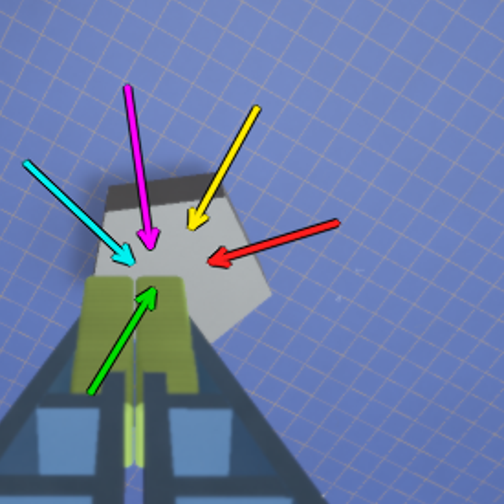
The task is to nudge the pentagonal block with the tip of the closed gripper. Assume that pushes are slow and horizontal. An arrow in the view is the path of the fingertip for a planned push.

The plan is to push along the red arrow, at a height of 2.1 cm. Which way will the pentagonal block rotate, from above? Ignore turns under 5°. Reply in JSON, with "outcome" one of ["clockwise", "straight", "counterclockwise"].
{"outcome": "straight"}

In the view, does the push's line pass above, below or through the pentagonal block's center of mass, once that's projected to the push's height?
Through it

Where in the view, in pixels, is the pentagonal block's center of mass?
(173, 262)

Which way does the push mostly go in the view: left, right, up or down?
left

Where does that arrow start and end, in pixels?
From (336, 223) to (211, 261)
